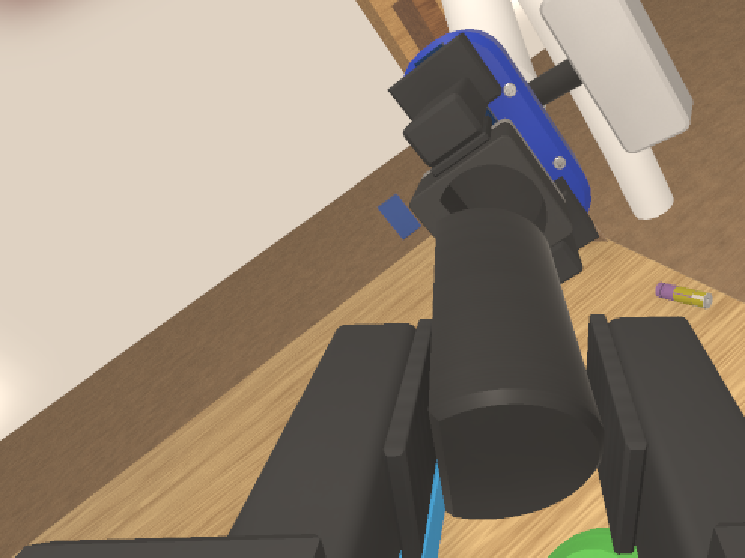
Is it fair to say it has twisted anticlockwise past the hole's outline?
No

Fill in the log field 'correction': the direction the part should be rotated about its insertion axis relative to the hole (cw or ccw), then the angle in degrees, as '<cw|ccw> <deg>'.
ccw 34

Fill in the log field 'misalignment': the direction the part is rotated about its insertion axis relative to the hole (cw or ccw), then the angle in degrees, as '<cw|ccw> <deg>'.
cw 34

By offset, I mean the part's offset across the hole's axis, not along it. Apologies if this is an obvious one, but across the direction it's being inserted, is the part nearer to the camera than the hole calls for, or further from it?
nearer

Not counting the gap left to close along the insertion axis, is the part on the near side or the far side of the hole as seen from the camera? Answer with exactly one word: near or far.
near

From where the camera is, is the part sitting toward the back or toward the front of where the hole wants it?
front

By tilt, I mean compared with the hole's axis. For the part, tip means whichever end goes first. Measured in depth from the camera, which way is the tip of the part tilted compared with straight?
Toward the camera

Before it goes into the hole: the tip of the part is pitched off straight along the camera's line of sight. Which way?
Toward the lens

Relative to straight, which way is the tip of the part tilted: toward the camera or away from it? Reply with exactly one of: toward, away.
toward

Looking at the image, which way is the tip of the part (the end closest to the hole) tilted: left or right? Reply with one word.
left

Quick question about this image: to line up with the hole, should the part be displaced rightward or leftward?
It should be displaced rightward.
